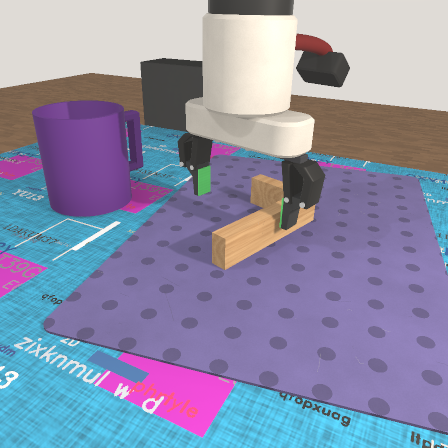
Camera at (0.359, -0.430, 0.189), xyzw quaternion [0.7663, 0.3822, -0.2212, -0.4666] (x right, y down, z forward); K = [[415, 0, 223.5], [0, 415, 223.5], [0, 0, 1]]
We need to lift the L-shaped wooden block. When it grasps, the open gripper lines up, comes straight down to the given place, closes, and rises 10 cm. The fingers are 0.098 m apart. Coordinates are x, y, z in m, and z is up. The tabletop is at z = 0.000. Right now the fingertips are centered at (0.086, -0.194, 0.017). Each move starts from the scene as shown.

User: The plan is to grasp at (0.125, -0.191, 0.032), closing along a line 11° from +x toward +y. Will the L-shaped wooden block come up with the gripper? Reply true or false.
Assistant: false

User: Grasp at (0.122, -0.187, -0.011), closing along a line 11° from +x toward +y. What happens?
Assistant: A finger hits the table on the way in.

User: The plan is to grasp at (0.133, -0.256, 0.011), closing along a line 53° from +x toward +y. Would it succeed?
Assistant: No

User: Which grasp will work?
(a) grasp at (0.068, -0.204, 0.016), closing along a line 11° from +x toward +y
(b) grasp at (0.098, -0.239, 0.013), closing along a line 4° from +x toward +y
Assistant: (b)

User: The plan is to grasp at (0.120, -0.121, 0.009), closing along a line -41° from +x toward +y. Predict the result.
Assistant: A finger catches its edge, and pushes it aside.
